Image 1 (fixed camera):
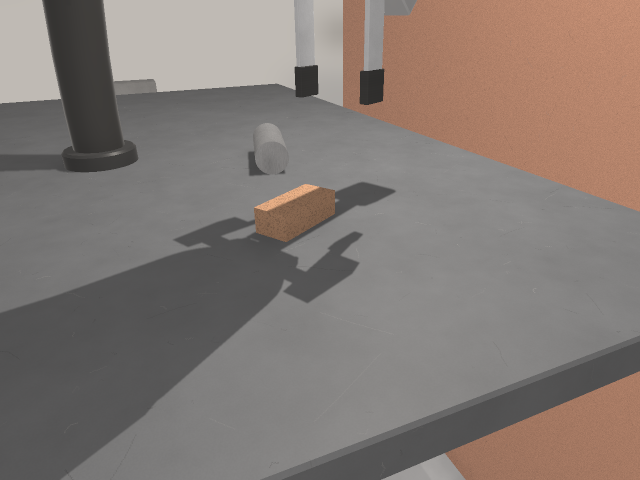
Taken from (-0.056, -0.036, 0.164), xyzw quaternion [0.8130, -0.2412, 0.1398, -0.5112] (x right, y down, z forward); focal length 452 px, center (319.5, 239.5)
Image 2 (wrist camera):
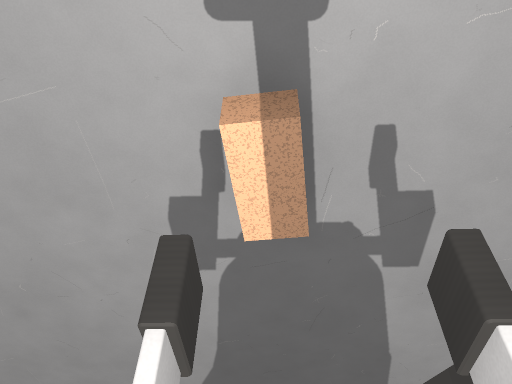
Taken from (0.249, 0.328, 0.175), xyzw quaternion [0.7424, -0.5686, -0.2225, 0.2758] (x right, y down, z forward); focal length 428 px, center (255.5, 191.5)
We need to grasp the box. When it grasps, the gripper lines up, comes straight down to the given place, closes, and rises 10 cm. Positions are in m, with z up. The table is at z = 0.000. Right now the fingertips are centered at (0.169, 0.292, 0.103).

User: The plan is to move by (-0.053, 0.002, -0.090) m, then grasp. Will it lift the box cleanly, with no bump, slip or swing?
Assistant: Yes.

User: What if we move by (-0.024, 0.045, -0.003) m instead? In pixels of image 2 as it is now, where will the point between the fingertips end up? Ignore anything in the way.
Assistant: (135, 277)

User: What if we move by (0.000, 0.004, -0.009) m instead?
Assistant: (297, 231)
